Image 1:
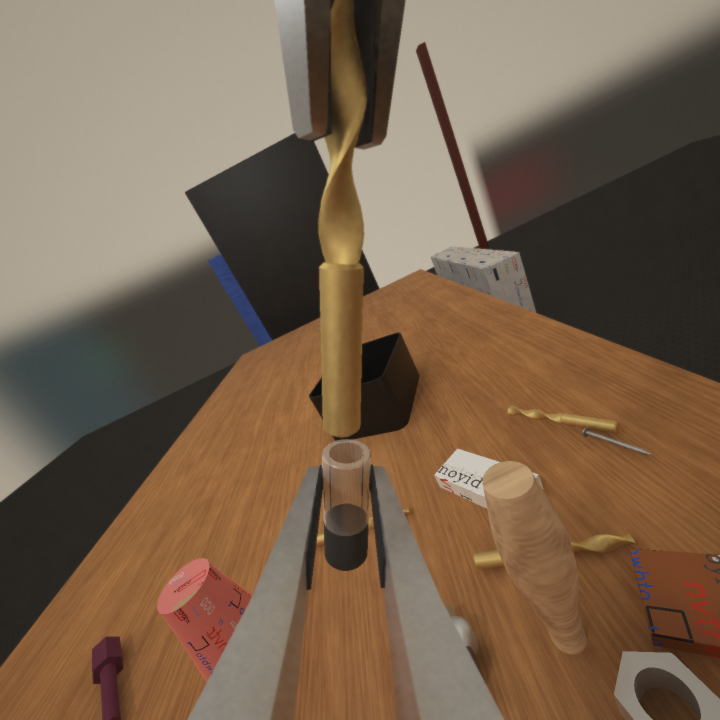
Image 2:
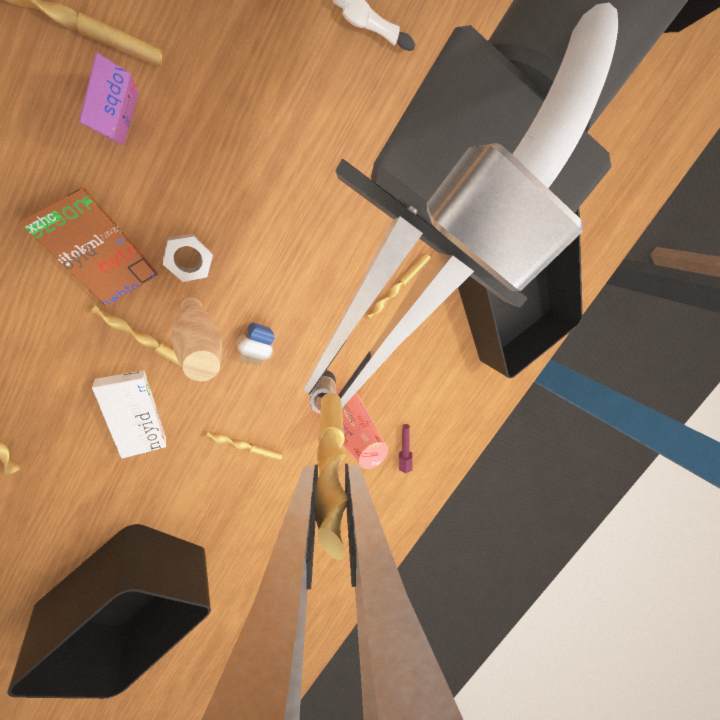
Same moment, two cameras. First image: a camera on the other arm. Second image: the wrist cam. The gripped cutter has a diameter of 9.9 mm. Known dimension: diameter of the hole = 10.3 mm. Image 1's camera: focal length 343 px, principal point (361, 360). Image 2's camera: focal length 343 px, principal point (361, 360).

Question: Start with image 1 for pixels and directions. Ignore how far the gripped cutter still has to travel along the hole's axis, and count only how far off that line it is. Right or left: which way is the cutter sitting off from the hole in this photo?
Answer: left

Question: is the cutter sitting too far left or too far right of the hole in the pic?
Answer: too far left

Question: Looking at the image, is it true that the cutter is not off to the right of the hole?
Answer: Yes

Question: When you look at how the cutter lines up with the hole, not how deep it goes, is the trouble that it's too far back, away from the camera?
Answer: No
